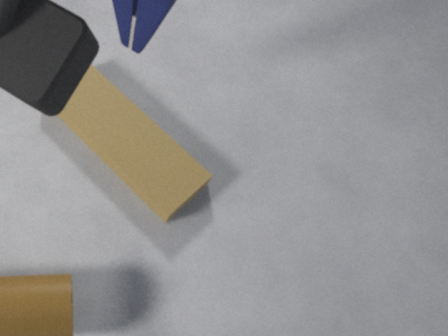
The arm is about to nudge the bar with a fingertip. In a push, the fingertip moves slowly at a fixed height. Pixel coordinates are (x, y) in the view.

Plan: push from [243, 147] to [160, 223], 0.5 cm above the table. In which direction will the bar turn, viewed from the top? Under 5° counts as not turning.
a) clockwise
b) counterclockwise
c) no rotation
a
